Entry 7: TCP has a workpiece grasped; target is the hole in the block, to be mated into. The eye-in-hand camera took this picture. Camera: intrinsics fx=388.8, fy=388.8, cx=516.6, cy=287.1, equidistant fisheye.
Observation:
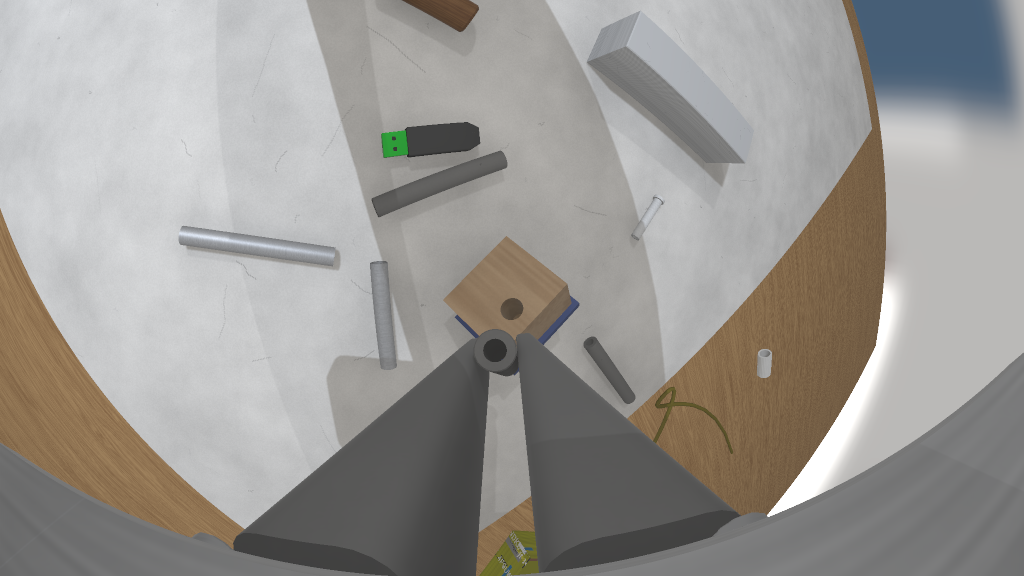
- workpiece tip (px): [506, 364]
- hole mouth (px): [511, 308]
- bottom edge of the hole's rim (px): [511, 320]
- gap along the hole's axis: 11.5 mm
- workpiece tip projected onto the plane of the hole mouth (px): [512, 369]
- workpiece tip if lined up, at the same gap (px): [506, 300]
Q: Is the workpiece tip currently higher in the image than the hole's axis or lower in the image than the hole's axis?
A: lower
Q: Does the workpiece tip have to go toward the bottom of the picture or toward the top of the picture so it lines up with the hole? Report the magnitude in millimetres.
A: up, 27.7 mm
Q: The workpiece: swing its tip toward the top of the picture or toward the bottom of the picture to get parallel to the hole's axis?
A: down
